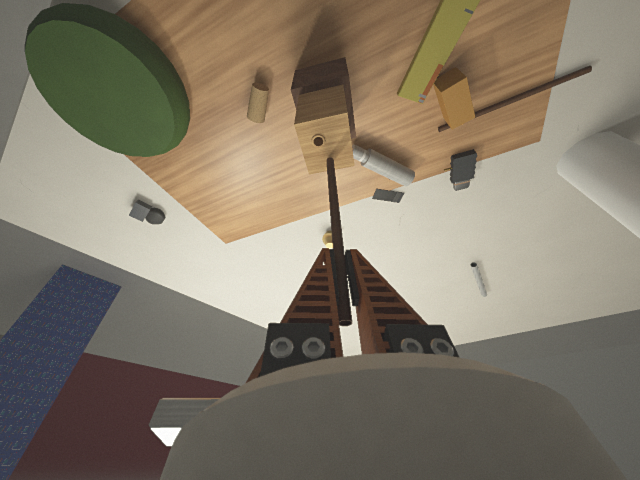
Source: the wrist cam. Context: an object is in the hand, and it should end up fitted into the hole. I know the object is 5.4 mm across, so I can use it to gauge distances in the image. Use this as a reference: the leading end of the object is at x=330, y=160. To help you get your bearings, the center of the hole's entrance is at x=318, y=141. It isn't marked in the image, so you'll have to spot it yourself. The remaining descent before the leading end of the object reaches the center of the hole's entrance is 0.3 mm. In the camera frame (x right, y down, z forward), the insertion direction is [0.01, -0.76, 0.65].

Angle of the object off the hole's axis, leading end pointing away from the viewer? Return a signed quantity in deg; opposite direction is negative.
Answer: 4
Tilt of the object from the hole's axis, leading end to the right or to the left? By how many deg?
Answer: left, 2°
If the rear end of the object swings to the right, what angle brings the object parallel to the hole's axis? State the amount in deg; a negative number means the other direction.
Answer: -2
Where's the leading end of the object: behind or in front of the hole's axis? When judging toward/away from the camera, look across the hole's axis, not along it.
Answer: behind
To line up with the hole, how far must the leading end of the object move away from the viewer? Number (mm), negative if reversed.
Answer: -14.4
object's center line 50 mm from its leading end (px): x=334, y=204
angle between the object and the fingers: 9°
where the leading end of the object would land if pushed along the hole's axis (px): x=330, y=160
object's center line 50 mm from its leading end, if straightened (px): x=331, y=208
